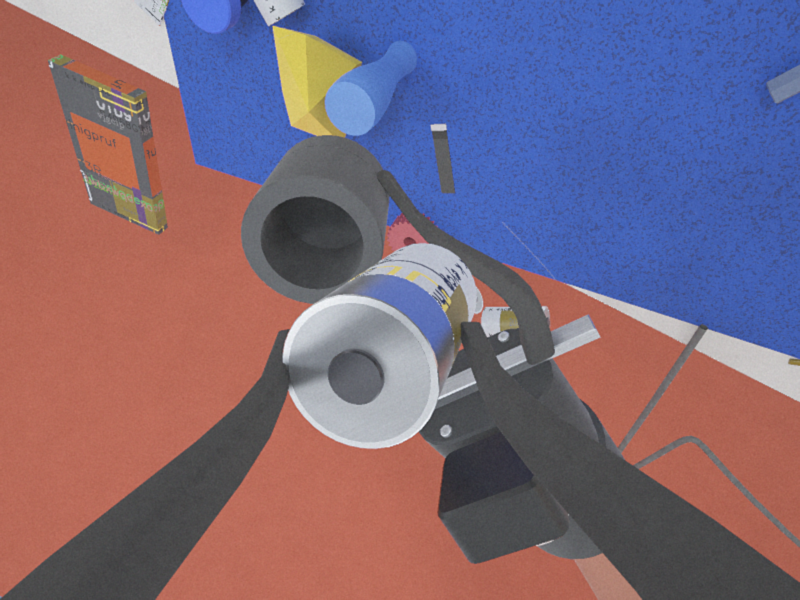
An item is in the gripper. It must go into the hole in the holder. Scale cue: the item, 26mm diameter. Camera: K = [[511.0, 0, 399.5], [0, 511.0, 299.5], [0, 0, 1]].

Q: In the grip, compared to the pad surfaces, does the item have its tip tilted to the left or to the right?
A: right
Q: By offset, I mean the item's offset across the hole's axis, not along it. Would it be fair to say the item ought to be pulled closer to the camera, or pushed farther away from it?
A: pulled
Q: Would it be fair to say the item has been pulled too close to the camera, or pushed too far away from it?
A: pushed
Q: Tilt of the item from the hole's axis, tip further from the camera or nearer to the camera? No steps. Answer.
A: further
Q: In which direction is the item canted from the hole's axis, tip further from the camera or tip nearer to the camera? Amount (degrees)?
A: further, 14°
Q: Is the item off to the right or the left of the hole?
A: It's off to the right.
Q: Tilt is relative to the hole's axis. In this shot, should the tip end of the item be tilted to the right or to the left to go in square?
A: It should be tilted to the left.
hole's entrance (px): (312, 245)
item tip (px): (424, 295)
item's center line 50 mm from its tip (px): (357, 375)
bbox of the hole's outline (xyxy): [260, 196, 363, 289]
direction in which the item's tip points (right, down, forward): [0.25, -0.26, 0.93]
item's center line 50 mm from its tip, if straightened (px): (428, 456)
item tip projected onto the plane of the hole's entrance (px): (423, 270)
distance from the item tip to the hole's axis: 30.2 mm
